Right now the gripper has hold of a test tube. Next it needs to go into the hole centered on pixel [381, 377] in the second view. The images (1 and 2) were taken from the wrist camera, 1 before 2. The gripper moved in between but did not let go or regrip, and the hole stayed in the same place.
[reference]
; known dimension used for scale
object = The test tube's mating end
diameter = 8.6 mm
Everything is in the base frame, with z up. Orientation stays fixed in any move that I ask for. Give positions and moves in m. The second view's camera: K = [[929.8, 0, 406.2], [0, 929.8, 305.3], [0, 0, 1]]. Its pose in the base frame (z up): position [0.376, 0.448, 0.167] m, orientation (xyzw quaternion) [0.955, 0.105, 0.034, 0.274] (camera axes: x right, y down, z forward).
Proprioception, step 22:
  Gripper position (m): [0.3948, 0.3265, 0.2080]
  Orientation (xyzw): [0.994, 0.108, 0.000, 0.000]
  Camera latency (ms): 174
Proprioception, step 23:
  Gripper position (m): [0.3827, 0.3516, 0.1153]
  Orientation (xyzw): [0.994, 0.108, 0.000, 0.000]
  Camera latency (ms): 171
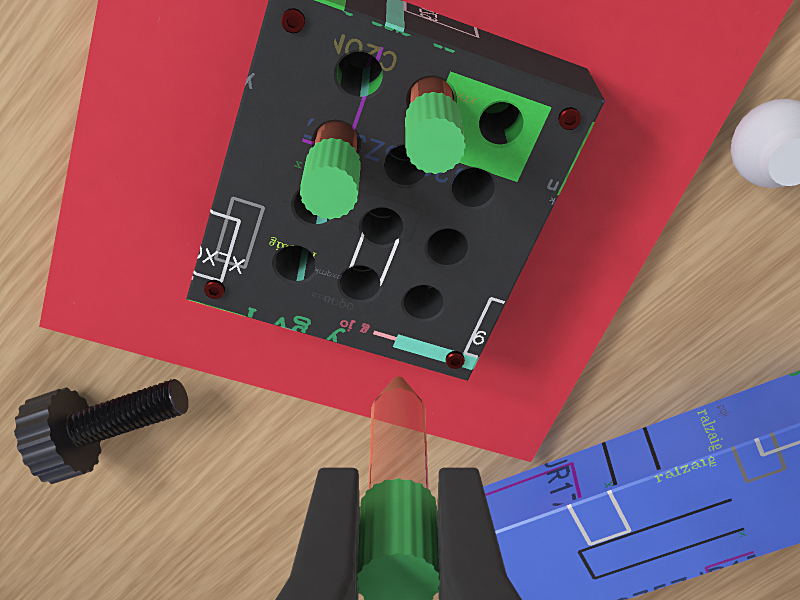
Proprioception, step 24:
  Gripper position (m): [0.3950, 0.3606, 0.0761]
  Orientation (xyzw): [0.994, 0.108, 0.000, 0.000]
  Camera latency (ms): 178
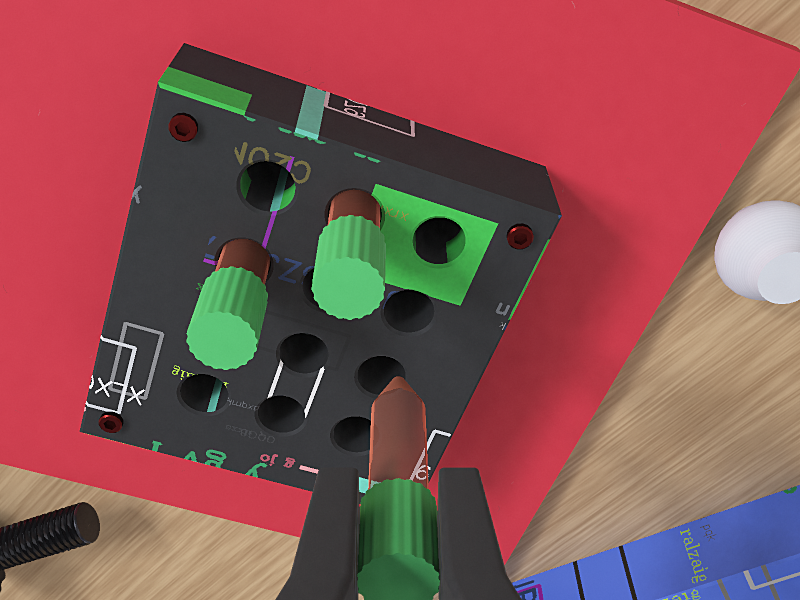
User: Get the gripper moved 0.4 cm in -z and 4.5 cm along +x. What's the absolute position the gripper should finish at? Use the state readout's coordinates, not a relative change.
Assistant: [0.4400, 0.3606, 0.0721]

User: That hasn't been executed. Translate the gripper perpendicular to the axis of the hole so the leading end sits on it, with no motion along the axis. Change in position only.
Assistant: [-0.0006, -0.0121, 0.0000]

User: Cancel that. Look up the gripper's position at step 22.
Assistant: [0.3948, 0.3265, 0.2080]
